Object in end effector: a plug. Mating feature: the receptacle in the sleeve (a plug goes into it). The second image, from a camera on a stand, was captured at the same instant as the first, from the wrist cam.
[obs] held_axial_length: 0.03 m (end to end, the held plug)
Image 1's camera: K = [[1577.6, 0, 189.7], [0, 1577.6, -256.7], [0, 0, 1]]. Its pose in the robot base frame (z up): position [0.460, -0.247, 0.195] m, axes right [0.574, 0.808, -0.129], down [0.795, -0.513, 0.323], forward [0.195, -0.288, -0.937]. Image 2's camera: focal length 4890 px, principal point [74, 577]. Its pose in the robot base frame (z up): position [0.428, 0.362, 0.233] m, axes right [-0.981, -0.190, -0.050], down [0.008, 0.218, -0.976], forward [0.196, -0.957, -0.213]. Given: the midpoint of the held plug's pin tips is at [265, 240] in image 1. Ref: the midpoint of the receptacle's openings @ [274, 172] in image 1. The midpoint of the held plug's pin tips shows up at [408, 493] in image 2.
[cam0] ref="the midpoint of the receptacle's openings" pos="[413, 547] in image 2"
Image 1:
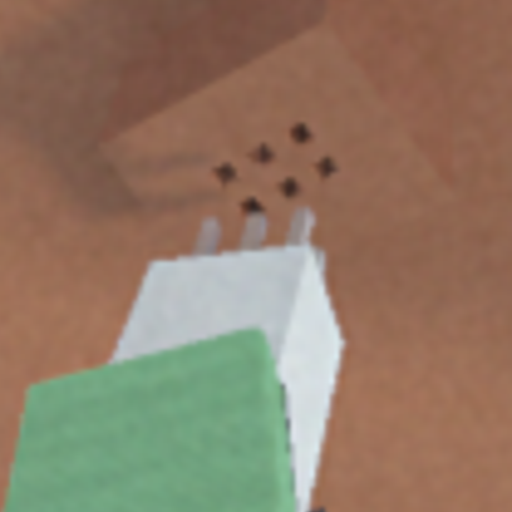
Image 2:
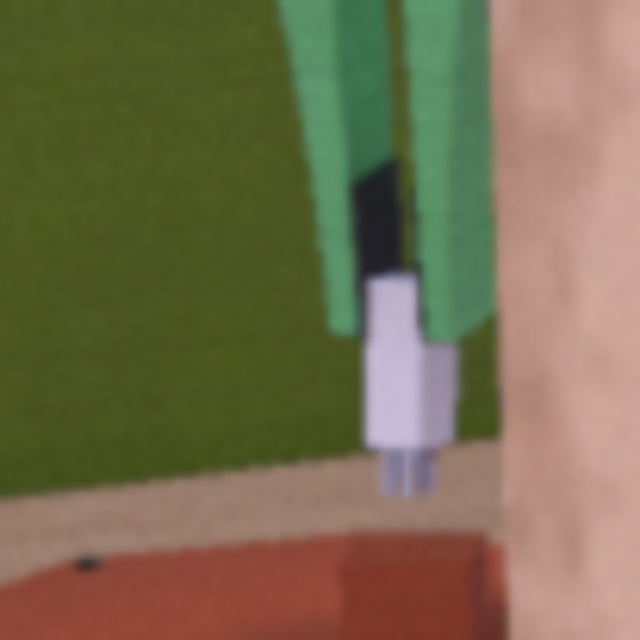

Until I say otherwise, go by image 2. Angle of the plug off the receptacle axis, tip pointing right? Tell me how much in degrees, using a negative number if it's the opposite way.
-4
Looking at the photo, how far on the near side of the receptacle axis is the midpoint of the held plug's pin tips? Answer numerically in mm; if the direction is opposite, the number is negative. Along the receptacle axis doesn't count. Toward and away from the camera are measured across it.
-0.6
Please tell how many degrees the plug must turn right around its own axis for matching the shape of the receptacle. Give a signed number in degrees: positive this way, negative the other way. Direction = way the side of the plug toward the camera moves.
18
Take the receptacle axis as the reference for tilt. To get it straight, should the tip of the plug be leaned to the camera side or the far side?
Lean it 4° to the far side.
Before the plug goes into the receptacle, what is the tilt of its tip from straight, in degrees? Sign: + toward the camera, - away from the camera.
+4°
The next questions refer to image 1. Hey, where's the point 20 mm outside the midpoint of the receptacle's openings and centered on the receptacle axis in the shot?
[250, 350]
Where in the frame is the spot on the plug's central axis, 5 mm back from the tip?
[251, 284]
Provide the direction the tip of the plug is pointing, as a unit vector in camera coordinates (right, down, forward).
[0.23, -0.32, 0.92]
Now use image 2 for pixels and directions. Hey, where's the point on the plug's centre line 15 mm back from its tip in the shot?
[411, 385]
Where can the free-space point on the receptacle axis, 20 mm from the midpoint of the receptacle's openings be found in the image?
[408, 404]
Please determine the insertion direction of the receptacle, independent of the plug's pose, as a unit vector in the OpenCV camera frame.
[0.05, 0.98, 0.21]
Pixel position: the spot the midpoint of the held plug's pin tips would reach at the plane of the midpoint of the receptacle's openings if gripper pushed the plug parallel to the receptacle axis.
[410, 546]
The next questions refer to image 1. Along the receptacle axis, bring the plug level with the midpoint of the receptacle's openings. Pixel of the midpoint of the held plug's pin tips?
[273, 180]
